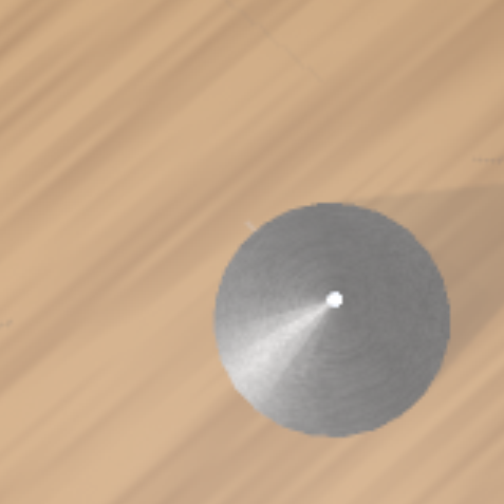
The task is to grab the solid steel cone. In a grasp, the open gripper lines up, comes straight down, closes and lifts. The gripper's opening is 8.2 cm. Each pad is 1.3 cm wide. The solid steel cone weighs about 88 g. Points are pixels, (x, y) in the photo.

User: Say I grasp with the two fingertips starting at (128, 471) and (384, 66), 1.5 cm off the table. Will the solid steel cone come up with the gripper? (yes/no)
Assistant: no
